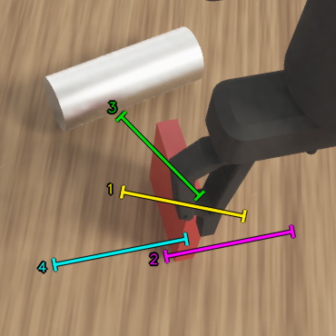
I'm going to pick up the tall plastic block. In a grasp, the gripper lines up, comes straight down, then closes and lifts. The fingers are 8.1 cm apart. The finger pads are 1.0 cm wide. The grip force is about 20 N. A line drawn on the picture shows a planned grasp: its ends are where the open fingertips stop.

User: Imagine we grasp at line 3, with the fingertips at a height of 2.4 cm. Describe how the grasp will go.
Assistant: A finger catches its edge, and pushes it aside.
